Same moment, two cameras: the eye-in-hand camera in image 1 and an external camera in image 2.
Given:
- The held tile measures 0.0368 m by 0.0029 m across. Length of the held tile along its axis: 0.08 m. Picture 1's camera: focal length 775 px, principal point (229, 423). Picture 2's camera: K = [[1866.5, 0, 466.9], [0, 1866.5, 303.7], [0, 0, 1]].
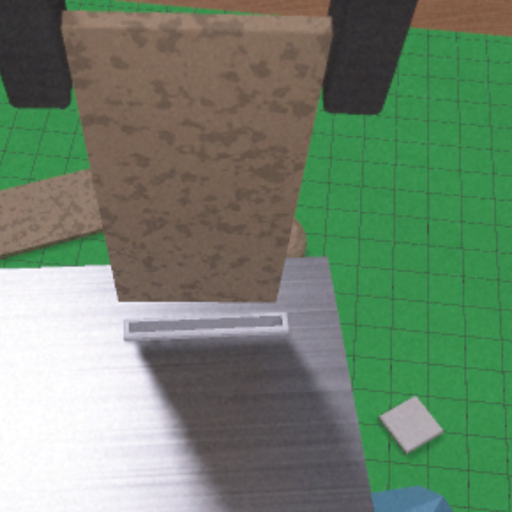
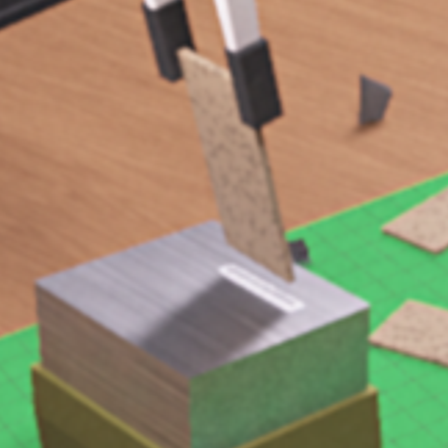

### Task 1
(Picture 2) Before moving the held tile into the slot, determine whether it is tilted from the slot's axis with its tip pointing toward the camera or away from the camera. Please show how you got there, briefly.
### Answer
If it were straight, the held tile would be seen about 63° from end-on
It's seen about 54° from end-on
Its tail end leans 63 - 54 = 9° toward the camera, so its tip points away from the camera
Answer: Away
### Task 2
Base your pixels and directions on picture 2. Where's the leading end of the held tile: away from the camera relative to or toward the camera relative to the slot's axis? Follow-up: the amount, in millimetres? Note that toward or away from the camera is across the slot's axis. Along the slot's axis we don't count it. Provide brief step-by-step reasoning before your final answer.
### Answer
Picture 2: tip at (260, 262), slot at (261, 286)
Picture 1: tip at (197, 296), slot at (205, 324)
Let g be the gap along the axis, d the offset away from picture 2's camera, and s the offset to the right in picture 2
s ≈ 0.0 mm
In picture 2 it looks 8.3 mm out along the axis: 0.89 g + 0.46 d = 8.3
In picture 1 it looks -1.8 mm across the axis (right is positive): -0.79 d + 0.61 s = -1.8
Solving: g = 8.1 mm, d = 2.3 mm
Answer: Away, 2.3 mm
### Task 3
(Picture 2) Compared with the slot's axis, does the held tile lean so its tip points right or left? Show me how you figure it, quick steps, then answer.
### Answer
Tip at (260, 262)
50 mm back along its center line: (232, 144)
If it were straight, that would be at (260, 130)
The difference has a component of 27.7 px left
At about 3.0 px/mm, that's 27.7 / 3.0 = 9.2 mm
Its tail end leans asin(9.2 / 50) = 11° that way, so its tip points right
Answer: Right
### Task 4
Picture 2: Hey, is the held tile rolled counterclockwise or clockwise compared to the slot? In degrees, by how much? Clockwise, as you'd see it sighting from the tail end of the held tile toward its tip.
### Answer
Clockwise, 3°
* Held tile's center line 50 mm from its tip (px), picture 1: (197, 161)
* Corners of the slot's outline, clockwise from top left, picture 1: (128, 322), (281, 315), (282, 325), (128, 332)
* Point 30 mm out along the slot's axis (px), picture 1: (203, 231)
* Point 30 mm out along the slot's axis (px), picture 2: (260, 208)
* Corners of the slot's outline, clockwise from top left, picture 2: (224, 269), (231, 266), (298, 304), (291, 307)
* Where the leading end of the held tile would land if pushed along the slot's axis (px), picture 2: (260, 283)
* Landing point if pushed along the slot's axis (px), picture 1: (198, 319)
